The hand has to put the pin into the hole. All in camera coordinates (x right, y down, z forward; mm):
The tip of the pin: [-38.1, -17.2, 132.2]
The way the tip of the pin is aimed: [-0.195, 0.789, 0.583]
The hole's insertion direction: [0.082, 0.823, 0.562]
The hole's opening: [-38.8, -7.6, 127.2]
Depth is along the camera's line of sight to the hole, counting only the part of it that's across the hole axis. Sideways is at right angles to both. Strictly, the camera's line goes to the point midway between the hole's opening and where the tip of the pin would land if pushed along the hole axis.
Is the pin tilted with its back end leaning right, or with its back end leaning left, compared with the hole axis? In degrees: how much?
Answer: right, 14°
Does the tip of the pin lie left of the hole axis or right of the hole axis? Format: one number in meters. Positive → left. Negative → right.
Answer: -0.0044
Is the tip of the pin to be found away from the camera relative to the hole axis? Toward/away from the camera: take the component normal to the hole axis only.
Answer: yes
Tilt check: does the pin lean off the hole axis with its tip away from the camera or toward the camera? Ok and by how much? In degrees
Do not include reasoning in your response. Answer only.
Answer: away, 8°
